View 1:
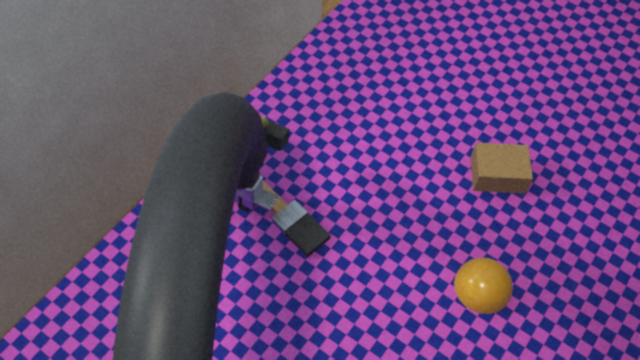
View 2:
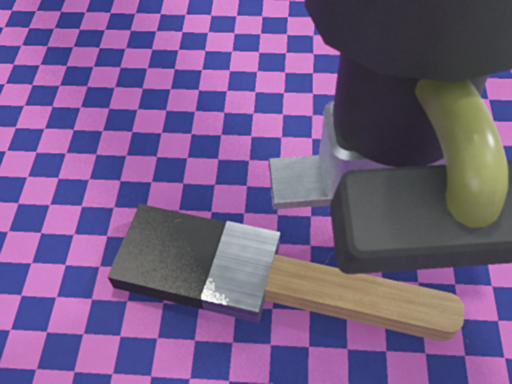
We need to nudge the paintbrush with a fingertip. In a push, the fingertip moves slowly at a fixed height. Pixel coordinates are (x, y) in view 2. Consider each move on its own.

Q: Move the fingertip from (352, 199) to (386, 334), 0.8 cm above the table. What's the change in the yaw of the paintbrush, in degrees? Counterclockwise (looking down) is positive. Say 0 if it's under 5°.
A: -21

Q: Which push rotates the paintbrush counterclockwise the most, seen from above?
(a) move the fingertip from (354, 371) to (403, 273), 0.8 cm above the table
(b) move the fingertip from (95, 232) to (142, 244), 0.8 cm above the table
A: (a)

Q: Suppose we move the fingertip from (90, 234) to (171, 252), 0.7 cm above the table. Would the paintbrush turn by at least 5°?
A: No
